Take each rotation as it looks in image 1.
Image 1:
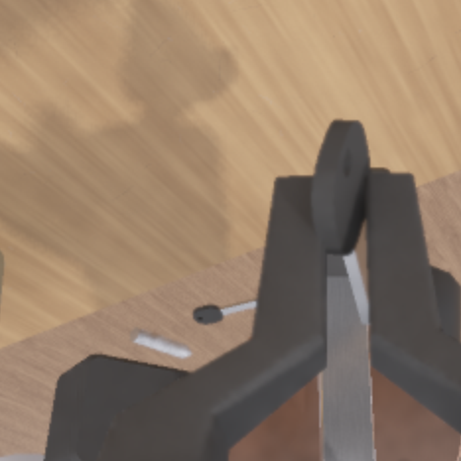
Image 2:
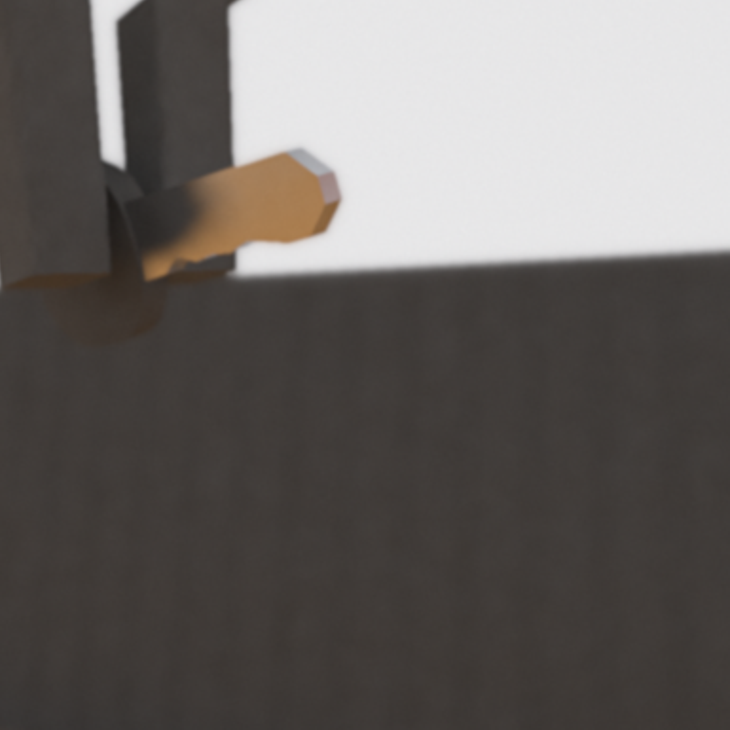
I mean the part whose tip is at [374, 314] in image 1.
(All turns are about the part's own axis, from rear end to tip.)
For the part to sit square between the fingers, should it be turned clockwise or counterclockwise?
Counterclockwise
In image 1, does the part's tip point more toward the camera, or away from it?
Away
